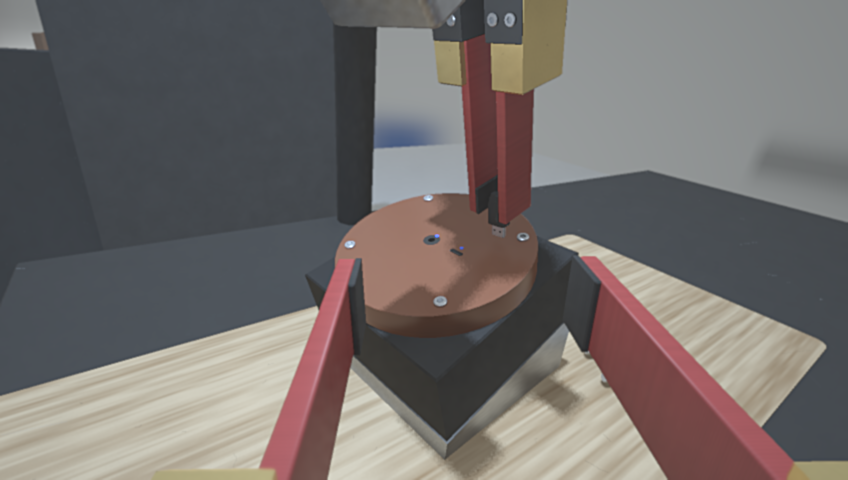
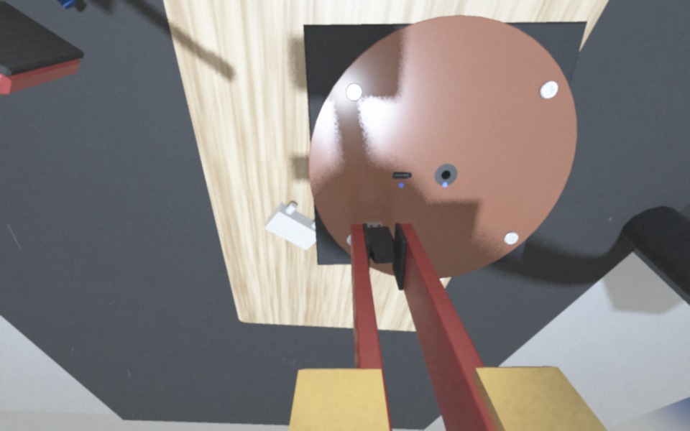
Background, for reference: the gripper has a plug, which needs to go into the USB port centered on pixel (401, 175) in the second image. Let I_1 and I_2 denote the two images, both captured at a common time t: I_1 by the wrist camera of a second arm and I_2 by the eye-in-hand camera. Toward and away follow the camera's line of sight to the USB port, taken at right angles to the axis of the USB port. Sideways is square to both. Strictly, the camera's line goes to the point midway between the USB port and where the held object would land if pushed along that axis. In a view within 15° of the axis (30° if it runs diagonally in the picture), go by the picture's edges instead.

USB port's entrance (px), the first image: [456, 252]
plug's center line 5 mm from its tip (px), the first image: [498, 227]
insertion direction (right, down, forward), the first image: [0.14, 0.80, 0.58]
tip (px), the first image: [498, 235]

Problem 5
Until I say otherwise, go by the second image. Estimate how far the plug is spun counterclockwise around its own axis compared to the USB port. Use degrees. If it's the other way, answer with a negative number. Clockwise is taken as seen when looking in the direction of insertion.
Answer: 1

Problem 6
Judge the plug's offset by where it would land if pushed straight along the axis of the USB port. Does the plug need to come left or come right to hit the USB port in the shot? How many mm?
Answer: Right, 19.8 mm

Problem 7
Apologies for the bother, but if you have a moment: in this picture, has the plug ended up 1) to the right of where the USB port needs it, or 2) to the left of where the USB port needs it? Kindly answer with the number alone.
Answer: 2
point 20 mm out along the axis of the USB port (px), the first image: [453, 222]
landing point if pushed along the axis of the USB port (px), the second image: [373, 220]
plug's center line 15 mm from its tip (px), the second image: [379, 243]

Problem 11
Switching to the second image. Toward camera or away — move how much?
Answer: 15.4 mm toward the camera.

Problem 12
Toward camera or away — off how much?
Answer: 15.4 mm away from the camera.
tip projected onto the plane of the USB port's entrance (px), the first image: [498, 241]
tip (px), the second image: [373, 224]

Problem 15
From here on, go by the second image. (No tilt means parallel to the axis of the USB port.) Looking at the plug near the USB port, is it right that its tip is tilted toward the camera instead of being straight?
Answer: Yes

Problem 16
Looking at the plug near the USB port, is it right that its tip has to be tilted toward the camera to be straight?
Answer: No

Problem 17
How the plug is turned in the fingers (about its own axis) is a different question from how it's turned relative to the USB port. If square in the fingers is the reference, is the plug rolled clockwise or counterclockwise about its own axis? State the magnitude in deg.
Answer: 0 degrees
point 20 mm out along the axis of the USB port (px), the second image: [411, 189]
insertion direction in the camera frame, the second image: [-0.01, -0.40, 0.92]
